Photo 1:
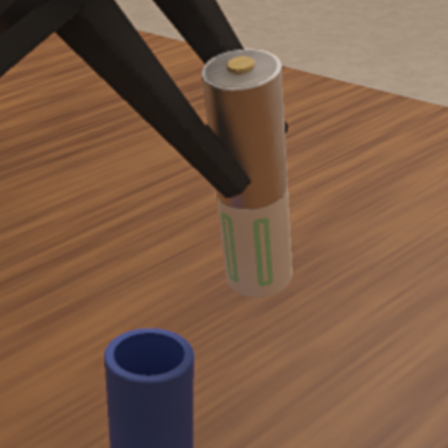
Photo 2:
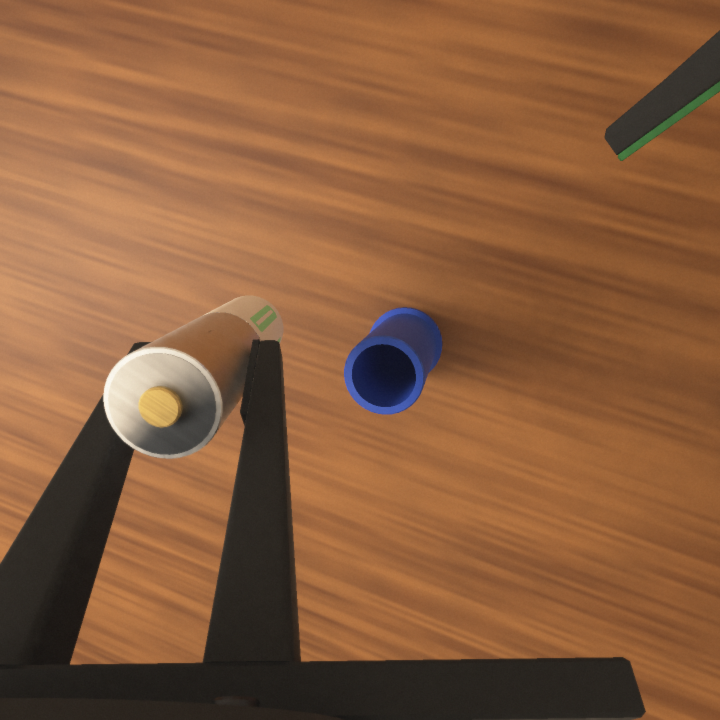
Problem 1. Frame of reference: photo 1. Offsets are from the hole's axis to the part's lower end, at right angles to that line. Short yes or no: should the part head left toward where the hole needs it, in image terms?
Yes
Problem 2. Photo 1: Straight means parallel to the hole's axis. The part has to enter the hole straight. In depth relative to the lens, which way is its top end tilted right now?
Toward the lens
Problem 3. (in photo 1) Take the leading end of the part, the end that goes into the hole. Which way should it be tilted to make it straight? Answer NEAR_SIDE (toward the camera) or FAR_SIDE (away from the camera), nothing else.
NEAR_SIDE
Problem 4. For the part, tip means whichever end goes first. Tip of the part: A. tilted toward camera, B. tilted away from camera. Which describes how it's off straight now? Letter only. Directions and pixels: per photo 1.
B
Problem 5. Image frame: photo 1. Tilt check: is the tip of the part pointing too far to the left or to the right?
right
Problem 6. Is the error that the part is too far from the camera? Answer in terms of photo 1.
Yes
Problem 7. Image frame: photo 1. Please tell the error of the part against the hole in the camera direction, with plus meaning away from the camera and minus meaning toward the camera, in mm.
+26 mm
